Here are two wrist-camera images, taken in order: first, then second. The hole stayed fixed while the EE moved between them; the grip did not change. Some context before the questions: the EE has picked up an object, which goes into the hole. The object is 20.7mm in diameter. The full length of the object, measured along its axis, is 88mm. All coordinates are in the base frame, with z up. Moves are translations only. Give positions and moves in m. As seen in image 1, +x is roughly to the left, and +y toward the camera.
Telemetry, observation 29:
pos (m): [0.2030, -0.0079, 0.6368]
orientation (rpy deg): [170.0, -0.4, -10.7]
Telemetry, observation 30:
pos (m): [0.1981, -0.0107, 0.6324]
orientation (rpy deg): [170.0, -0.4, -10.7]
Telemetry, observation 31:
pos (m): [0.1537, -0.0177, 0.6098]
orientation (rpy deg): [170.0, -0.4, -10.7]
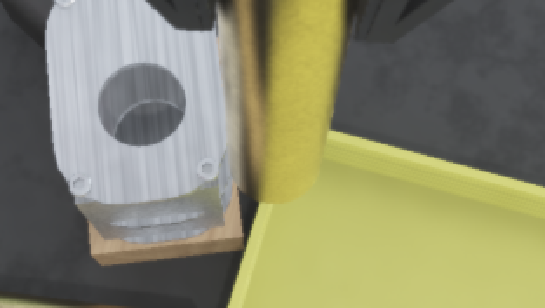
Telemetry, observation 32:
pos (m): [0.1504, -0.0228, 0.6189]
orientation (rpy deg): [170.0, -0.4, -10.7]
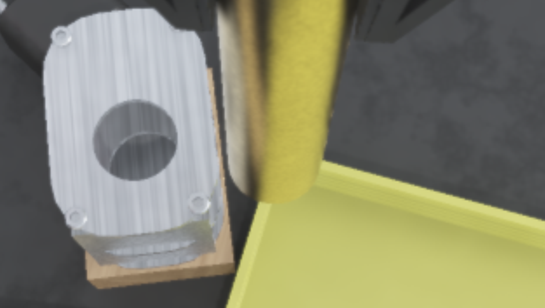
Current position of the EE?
[0.1504, -0.0228, 0.6189]

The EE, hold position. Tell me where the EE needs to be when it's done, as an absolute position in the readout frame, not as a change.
[0.1504, -0.0228, 0.6189]
